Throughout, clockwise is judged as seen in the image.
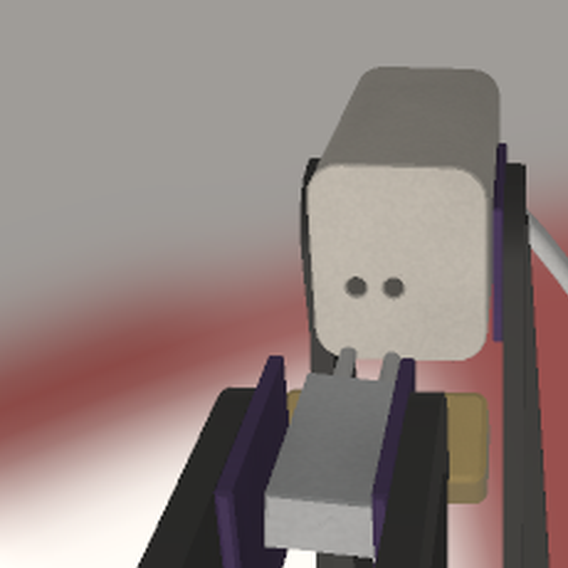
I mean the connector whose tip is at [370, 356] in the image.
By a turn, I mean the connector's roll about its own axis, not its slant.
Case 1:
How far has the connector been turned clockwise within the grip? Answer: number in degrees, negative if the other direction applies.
6
